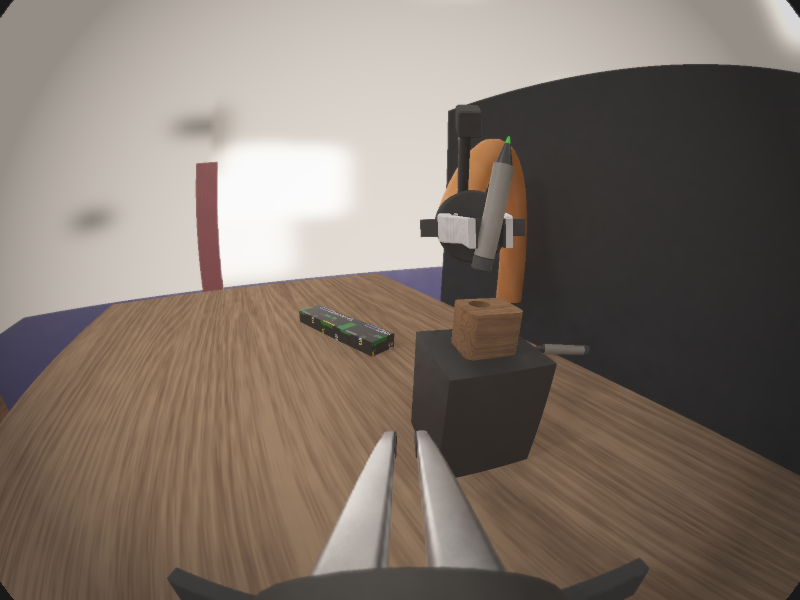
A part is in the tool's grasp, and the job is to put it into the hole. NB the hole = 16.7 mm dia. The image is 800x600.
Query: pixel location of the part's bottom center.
[481, 269]
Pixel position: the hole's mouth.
[479, 304]
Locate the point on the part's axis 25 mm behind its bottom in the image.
[488, 237]
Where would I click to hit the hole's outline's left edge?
[468, 302]
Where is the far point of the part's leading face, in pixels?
[481, 268]
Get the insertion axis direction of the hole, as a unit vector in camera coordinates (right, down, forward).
[-0.03, 0.96, 0.29]
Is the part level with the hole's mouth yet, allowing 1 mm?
No
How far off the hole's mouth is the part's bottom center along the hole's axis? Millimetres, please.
25.0 mm
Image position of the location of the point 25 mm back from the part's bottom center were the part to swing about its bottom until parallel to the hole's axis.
[483, 236]
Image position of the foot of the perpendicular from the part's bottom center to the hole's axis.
[482, 271]
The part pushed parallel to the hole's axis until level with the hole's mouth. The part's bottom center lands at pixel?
[477, 301]
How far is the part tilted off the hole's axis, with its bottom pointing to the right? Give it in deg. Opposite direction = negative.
-8.9
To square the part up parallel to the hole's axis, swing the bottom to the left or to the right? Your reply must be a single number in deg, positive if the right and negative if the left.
8.9
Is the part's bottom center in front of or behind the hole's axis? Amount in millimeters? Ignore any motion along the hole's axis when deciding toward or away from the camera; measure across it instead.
Hard to tell from this view: somewhere between 4.0 mm in front and 7.0 mm behind. I'd look again from closer, or from another side.
